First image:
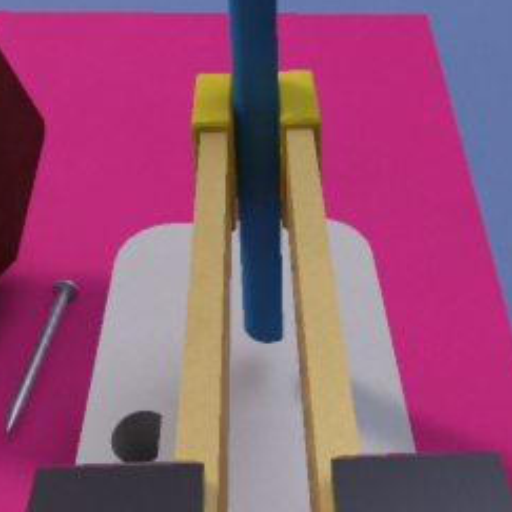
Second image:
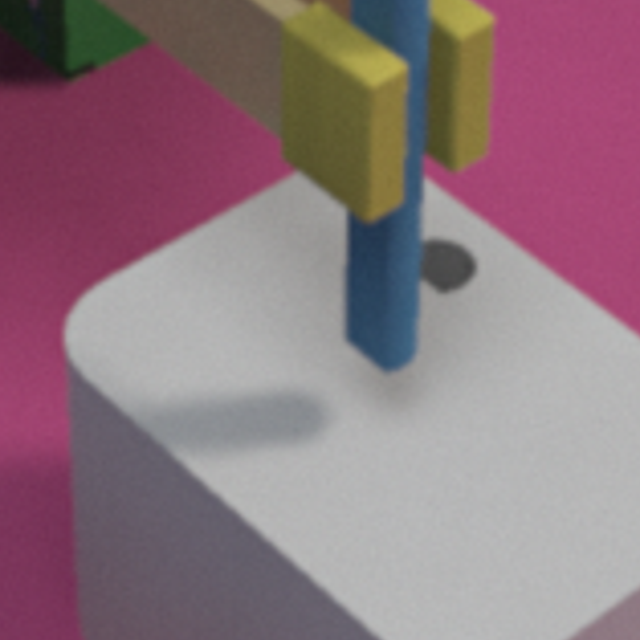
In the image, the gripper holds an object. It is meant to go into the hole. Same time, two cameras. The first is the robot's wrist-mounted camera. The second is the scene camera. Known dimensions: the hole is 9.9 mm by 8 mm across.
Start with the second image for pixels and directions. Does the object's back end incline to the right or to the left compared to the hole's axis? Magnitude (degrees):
0 degrees

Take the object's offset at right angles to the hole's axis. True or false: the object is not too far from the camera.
True

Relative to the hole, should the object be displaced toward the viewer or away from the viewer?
Away from the viewer

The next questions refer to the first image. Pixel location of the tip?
(268, 324)

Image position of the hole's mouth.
(141, 436)

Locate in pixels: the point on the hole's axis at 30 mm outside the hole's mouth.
(123, 299)

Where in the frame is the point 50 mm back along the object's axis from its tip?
(260, 75)

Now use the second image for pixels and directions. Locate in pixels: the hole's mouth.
(436, 265)

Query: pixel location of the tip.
(380, 347)

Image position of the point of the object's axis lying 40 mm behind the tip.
(387, 78)

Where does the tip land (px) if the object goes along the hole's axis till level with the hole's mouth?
(378, 408)

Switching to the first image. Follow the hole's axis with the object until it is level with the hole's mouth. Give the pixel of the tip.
(269, 364)
